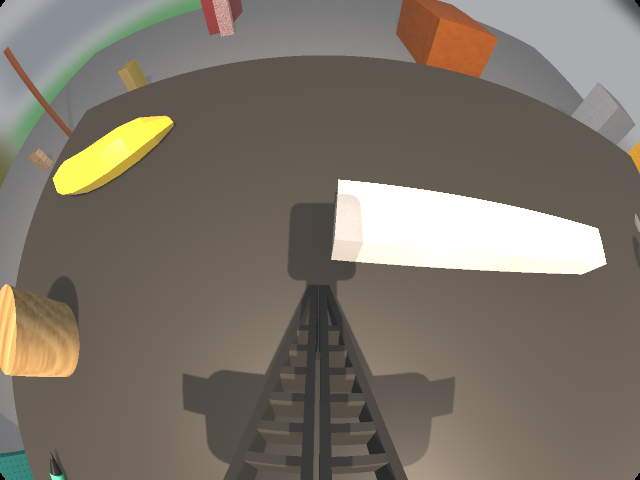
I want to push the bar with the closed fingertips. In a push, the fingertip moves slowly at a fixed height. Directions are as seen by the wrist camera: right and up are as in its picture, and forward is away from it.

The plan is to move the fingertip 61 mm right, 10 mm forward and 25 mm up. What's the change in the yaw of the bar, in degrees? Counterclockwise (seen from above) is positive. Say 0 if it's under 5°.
-9
